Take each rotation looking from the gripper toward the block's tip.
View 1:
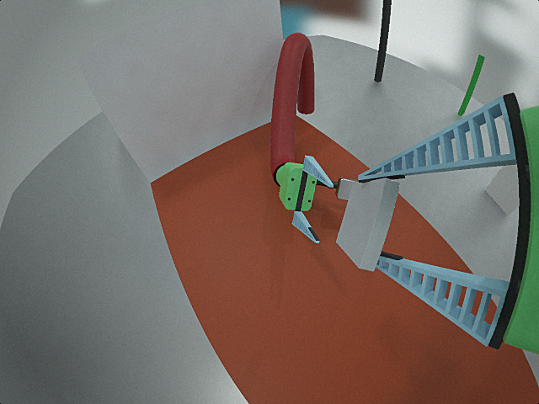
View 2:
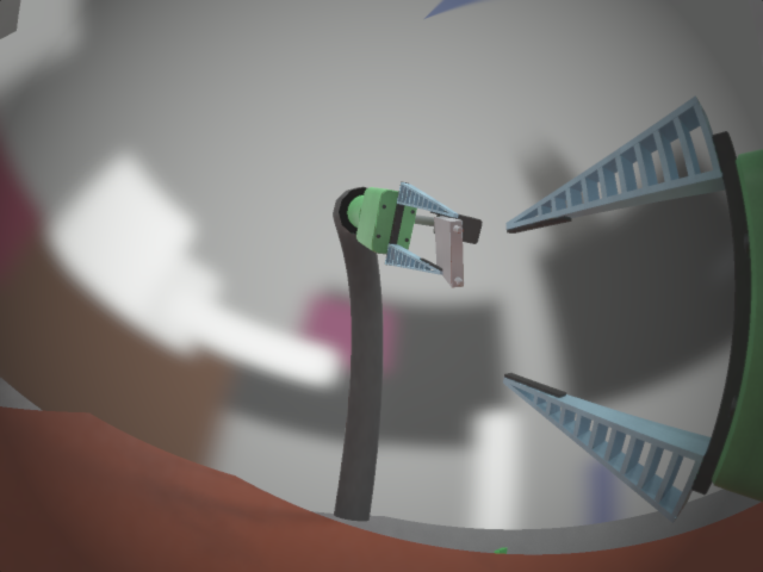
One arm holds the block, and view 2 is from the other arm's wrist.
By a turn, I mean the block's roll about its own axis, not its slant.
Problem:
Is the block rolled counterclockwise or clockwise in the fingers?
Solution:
clockwise

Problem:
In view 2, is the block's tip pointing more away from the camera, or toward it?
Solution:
toward

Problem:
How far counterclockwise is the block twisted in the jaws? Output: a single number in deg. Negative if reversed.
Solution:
-16
